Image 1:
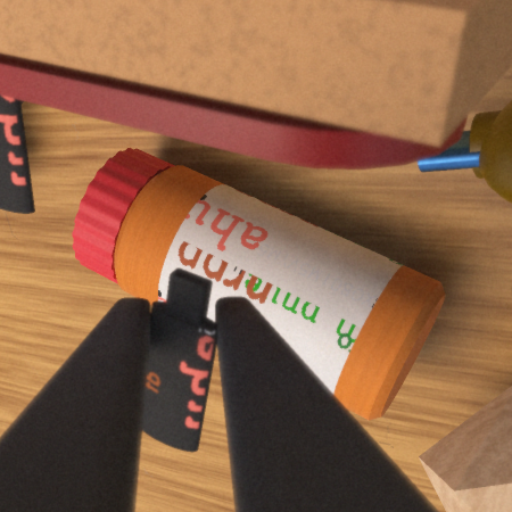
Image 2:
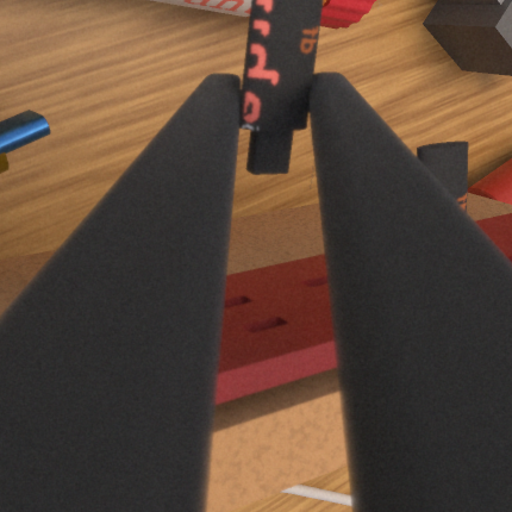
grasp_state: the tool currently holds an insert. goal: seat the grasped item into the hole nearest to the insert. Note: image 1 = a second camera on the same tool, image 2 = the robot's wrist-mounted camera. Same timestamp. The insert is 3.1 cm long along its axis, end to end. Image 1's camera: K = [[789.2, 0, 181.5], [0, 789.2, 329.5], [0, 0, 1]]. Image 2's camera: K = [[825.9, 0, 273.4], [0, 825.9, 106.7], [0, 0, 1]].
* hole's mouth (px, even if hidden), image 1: (195, 104)
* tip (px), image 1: (191, 277)
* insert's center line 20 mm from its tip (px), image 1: (175, 383)
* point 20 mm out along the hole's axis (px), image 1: (194, 237)
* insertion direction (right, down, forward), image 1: [-0.01, -0.80, -0.59]
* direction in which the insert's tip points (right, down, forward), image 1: [0.12, -0.82, -0.56]
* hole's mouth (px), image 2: (265, 324)
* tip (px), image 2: (267, 172)
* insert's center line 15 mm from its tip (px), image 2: (279, 73)
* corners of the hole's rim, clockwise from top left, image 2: (240, 325), (278, 316), (289, 323), (251, 333)
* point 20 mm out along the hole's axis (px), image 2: (263, 200)
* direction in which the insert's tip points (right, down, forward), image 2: [-0.12, 0.98, 0.18]
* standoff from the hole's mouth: 25 mm
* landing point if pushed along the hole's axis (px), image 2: (268, 331)
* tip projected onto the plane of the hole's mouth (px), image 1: (191, 112)
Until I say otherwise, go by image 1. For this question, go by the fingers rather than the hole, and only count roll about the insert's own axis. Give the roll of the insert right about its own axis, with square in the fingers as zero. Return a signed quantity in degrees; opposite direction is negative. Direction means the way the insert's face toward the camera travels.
-30
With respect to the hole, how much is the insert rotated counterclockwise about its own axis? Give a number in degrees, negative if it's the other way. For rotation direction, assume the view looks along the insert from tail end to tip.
-2
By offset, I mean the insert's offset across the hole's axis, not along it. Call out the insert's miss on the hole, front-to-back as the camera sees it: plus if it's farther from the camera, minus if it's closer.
-3 mm
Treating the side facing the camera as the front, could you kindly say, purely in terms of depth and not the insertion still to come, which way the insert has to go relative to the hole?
Toward the back
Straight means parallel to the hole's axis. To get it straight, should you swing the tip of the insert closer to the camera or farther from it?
closer
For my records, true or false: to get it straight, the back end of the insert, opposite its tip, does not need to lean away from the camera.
False
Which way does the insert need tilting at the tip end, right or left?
Left
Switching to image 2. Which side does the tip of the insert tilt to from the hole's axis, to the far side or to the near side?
far side
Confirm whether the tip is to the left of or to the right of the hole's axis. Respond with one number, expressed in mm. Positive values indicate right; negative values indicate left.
1
